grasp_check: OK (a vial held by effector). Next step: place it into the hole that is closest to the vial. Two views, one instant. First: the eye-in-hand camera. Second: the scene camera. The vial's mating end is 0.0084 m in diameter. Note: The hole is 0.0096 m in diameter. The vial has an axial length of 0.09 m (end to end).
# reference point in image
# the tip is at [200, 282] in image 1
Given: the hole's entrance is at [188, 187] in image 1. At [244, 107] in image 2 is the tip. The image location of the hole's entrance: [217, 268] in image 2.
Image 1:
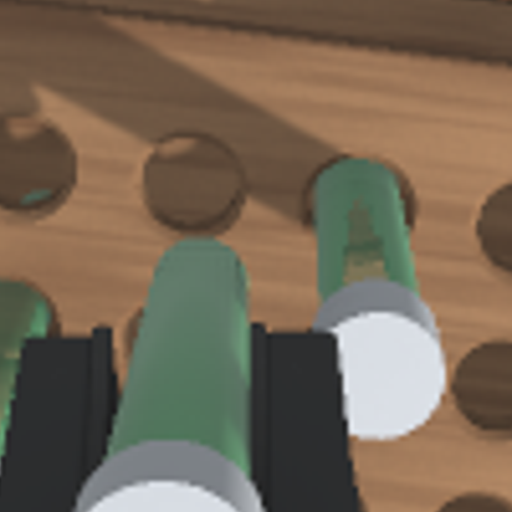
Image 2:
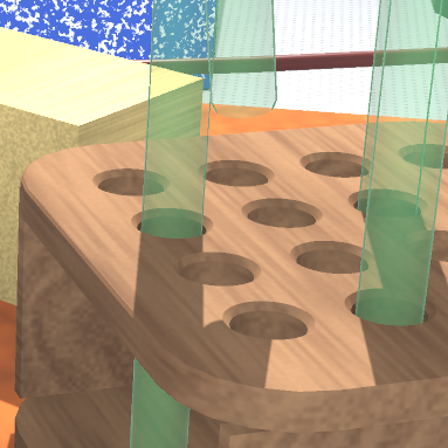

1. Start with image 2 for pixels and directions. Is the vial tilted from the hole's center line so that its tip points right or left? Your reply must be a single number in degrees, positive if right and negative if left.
7
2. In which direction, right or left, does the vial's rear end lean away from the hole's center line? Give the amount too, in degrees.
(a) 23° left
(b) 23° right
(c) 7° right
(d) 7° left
d
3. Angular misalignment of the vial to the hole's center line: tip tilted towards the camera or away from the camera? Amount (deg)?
3° away
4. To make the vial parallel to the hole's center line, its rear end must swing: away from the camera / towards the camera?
away
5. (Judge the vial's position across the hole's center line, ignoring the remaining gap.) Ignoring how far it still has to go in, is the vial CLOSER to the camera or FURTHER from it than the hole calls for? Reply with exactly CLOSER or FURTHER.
FURTHER
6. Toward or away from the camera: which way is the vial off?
Away from the camera
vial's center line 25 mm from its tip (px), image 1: [193, 334]
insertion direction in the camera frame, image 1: [0.03, -0.27, 0.96]
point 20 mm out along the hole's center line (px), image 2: [228, 122]
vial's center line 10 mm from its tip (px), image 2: [240, 32]
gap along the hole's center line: 21.0 mm
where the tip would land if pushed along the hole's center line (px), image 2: [232, 259]
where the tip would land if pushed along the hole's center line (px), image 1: [208, 221]
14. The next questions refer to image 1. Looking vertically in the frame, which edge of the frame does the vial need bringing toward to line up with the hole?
The top edge
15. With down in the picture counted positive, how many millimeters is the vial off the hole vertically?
3.4 mm
